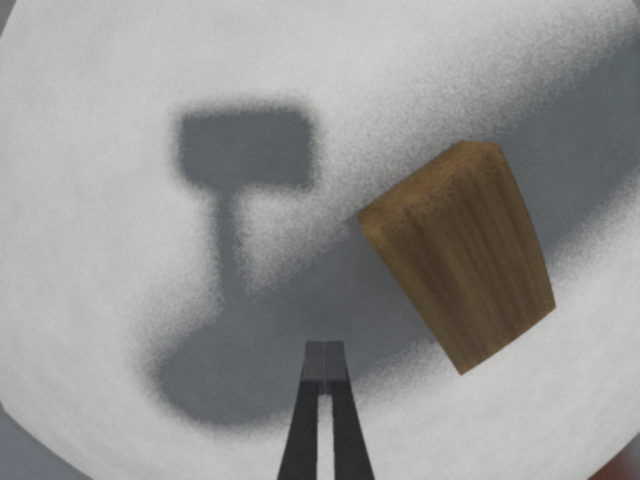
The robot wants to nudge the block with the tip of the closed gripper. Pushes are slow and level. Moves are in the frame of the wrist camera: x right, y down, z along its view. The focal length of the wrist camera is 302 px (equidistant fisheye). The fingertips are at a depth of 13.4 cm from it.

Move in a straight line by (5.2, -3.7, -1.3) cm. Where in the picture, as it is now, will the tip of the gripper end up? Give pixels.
(445, 271)

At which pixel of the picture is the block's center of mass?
(468, 264)

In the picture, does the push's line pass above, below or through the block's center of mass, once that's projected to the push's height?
Through it

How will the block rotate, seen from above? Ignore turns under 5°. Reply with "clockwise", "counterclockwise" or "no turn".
no turn
